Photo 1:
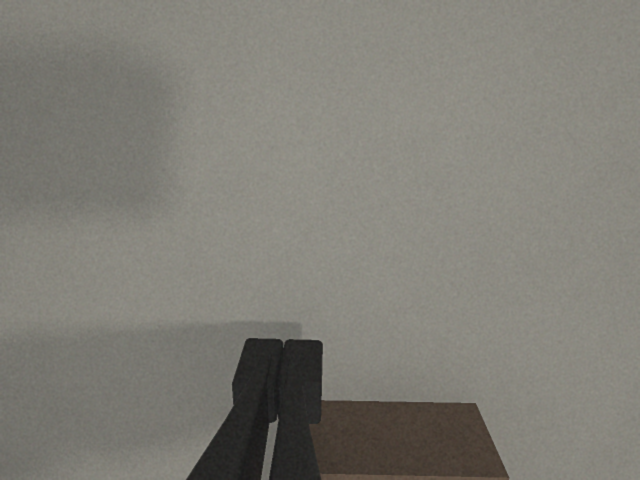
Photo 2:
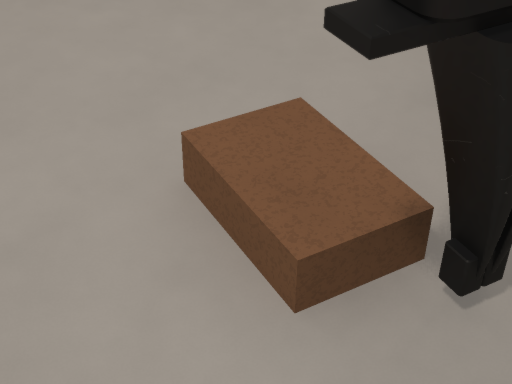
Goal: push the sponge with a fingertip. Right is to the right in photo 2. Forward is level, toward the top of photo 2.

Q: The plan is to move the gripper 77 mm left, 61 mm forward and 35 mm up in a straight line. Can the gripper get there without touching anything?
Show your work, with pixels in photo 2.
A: Path of the gripper's tip: [470, 277] to [254, 102]
Height above the table: 11 mm to 46 mm
After 21 mm, a finger hits the sponge at [399, 219].
Answer: No
